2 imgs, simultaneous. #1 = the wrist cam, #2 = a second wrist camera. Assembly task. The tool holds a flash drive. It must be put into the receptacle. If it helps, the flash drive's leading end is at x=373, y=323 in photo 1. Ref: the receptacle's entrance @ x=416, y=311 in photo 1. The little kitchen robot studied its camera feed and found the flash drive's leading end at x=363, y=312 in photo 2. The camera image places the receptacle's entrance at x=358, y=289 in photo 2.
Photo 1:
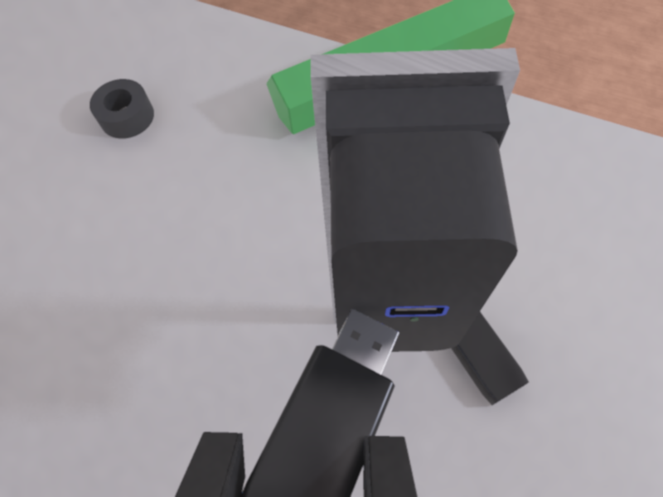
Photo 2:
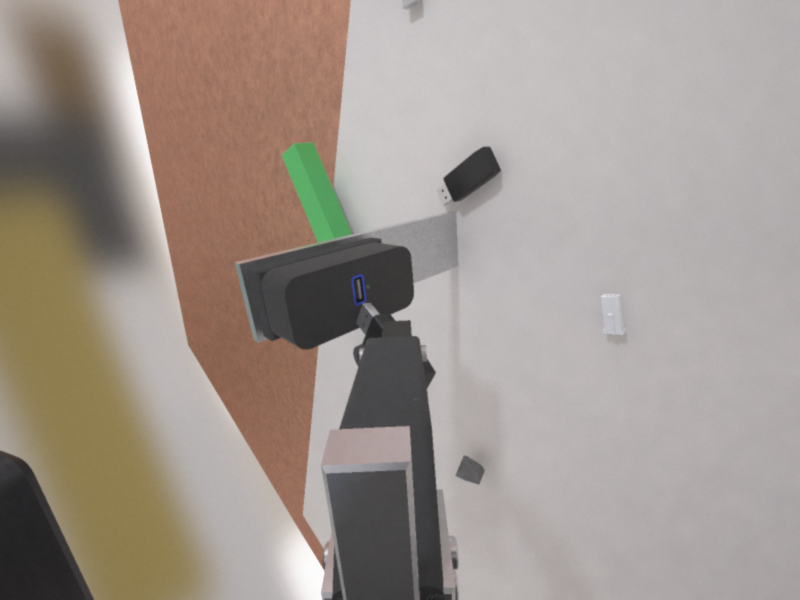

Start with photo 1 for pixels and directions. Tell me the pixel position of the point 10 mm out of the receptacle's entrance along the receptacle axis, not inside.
x=420, y=353
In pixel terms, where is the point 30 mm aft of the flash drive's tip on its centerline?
x=317, y=446
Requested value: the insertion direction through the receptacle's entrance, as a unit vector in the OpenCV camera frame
[-0.01, -0.90, 0.44]
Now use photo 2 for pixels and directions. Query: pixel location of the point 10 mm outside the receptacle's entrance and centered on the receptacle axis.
x=372, y=293
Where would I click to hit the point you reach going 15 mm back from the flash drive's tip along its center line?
x=378, y=333
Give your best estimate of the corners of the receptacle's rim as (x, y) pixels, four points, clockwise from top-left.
x=352, y=278, x=361, y=276, x=364, y=300, x=356, y=303
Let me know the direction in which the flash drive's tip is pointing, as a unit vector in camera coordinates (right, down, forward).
[-0.54, -0.61, 0.58]
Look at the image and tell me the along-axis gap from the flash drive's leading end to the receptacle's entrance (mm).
3.3 mm
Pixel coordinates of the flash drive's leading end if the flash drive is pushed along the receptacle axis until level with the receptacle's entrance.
x=358, y=311
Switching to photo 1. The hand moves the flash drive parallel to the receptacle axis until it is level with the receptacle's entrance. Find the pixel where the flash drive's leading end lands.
x=372, y=309
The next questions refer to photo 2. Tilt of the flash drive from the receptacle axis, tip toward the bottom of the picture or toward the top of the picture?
up
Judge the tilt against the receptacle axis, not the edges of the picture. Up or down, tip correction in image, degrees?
Down 26°
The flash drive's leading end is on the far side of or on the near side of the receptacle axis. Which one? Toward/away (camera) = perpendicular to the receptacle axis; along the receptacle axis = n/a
far side
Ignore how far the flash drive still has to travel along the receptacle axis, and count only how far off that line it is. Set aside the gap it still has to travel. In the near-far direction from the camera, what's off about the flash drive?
It's too far from the camera.
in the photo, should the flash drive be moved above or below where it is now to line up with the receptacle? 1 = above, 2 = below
1
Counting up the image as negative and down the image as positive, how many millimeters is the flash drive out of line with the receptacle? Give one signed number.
+9.7 mm
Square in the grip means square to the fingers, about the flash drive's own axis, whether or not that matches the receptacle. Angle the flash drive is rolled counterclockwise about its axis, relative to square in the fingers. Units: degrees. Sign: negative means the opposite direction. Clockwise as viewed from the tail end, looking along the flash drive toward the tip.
-12
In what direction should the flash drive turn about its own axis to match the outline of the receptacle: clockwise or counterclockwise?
counterclockwise
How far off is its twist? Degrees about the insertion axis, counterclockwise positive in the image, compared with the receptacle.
-11
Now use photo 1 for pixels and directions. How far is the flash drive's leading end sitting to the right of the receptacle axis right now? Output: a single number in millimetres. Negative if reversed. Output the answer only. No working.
-10.1
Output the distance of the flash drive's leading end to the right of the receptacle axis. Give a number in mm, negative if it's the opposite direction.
-10.1
